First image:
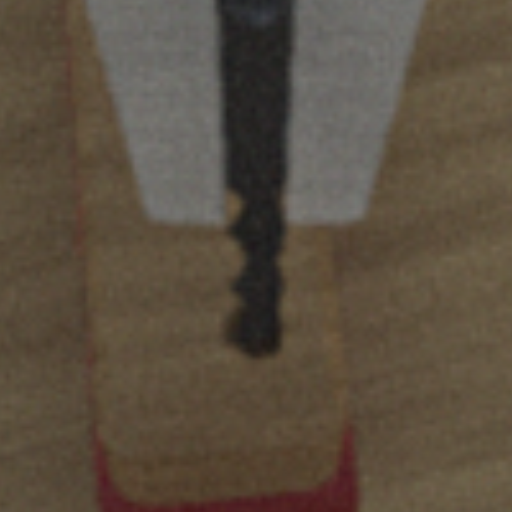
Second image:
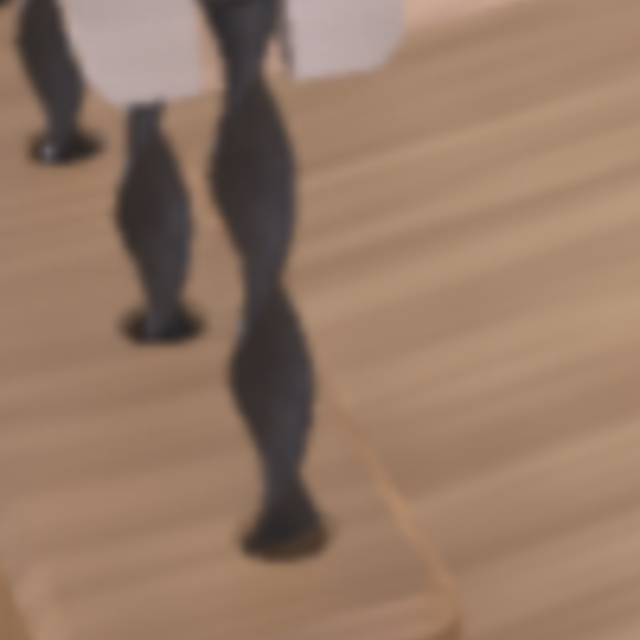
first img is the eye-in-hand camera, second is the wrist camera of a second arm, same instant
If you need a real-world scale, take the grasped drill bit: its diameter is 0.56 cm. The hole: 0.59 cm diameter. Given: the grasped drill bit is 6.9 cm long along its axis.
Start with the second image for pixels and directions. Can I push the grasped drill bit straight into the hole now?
Yes. It's lined up and straight, so guide it straight in.
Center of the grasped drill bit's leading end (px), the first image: (255, 328)
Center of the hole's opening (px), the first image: (255, 330)
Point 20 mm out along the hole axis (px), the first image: (255, 257)
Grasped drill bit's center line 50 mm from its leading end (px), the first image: (255, 110)
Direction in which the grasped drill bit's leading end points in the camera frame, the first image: [0.00, 0.37, 0.93]
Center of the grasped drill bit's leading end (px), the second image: (285, 530)
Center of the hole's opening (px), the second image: (285, 533)
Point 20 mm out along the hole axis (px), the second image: (260, 261)
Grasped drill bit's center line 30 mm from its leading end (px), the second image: (246, 111)
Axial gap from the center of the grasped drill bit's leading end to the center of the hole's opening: 0.2 mm
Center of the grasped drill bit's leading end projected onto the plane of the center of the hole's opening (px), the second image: (285, 532)
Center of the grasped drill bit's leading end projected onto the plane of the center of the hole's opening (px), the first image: (255, 328)
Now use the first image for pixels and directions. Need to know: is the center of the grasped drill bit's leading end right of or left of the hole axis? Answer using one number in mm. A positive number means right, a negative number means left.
0.0
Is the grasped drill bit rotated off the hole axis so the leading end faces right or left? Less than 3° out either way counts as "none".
none
